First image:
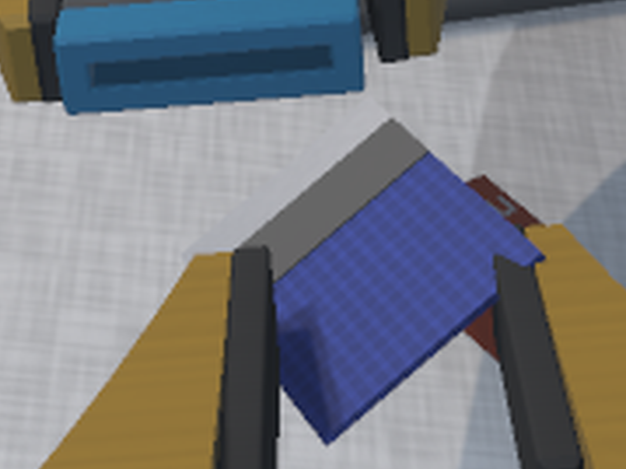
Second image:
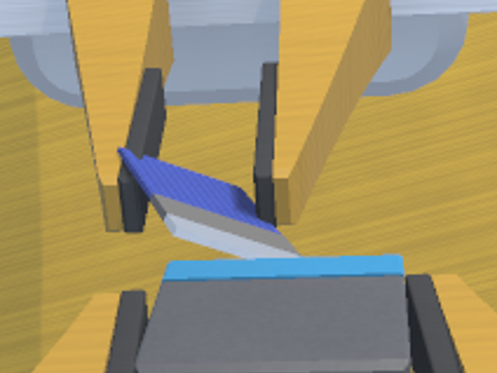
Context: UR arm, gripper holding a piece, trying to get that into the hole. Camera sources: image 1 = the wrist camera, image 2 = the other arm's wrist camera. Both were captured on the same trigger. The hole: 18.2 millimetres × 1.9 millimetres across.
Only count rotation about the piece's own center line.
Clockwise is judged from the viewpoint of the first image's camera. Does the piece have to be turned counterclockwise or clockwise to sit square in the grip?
Clockwise
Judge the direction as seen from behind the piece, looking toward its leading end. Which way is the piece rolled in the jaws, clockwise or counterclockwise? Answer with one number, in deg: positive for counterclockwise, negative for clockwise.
29.3
